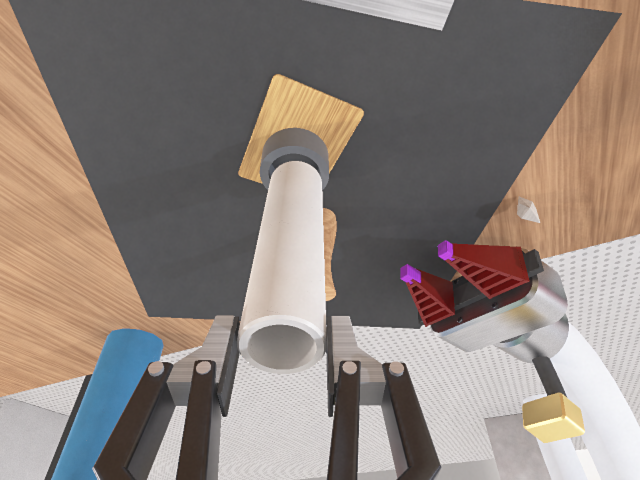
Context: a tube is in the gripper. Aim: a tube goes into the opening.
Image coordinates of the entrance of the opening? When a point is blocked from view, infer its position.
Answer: (294, 175)
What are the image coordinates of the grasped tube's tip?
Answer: (296, 185)
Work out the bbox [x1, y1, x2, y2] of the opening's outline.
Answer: [268, 153, 320, 194]
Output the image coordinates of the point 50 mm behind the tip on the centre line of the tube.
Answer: (292, 229)
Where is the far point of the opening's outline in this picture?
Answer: (293, 194)
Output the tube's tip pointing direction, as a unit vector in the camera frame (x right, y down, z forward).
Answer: [-0.01, -0.58, 0.81]
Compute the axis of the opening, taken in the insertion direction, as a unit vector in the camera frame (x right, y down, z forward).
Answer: [-0.01, -0.75, 0.66]
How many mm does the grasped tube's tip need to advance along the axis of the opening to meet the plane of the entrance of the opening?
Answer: 15.0 mm
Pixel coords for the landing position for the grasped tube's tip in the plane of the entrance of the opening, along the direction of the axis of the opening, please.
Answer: (296, 170)
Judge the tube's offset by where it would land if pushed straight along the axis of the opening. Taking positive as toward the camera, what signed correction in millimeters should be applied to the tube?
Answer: -4.2 mm
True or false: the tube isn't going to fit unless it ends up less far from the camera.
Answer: False
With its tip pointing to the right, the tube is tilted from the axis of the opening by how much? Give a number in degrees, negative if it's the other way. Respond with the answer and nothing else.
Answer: 1
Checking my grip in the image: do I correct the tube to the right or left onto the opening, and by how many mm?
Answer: Left, 1.3 mm
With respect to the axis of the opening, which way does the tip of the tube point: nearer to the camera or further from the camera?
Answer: further
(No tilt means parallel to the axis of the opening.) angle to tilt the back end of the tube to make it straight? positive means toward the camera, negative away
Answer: -13°
